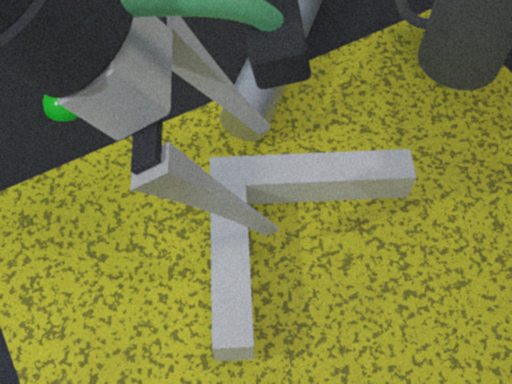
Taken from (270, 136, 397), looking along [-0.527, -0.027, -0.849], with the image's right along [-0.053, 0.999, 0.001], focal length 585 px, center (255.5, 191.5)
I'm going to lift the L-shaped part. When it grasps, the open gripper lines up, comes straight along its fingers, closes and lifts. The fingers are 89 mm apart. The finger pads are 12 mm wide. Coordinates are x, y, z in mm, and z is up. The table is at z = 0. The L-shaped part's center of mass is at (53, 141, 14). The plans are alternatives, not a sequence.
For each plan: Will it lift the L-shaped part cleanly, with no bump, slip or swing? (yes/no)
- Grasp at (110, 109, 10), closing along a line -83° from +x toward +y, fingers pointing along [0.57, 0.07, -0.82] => yes
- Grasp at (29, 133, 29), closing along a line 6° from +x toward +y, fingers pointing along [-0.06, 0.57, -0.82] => yes
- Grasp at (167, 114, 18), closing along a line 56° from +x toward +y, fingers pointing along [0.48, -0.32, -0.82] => no
